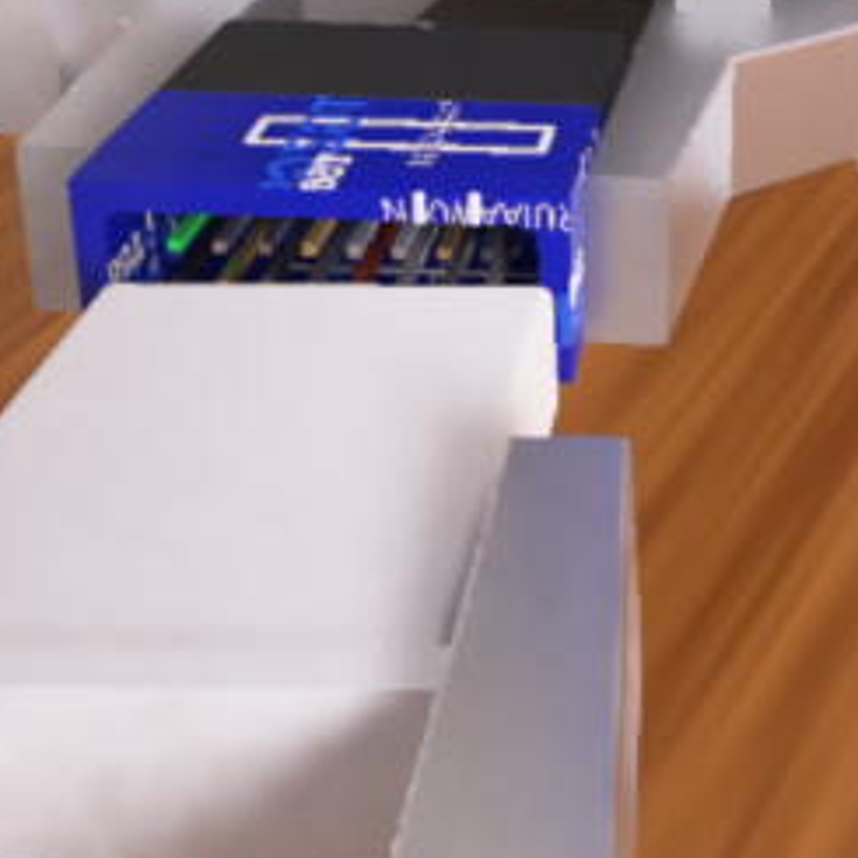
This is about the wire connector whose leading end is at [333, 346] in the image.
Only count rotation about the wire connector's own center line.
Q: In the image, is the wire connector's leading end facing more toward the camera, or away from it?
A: away
